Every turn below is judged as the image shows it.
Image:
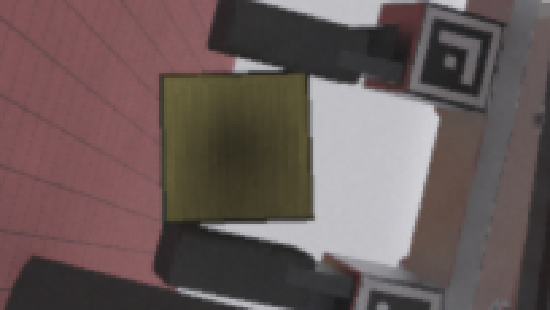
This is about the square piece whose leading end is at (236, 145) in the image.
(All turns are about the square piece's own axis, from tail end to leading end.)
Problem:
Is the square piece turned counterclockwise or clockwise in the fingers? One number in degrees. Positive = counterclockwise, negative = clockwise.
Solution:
15
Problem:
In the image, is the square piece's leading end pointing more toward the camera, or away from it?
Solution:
Toward
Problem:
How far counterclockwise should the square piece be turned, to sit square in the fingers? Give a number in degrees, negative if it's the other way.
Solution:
-15
